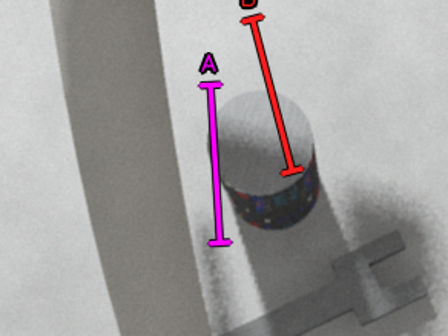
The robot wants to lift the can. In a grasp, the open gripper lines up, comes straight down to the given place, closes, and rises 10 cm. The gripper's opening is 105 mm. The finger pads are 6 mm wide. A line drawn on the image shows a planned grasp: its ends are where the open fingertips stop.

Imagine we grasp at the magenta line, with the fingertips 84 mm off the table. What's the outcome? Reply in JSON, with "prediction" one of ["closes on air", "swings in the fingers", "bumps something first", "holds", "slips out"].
{"prediction": "slips out"}
